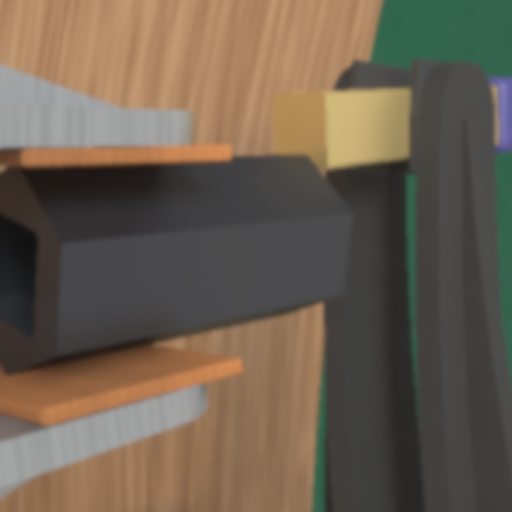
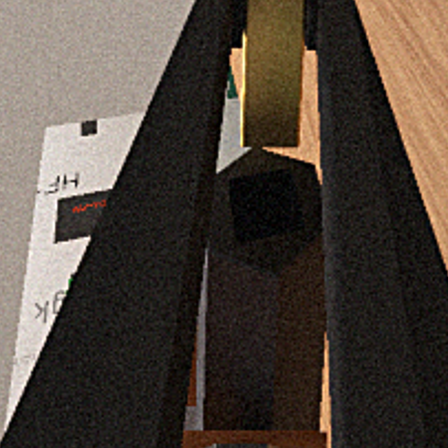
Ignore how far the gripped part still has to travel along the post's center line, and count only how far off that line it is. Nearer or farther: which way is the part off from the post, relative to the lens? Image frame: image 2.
Nearer
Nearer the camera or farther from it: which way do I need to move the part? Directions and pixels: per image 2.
Farther from it.
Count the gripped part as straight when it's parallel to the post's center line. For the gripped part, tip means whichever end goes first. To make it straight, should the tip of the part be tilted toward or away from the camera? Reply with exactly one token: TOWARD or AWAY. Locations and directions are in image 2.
AWAY
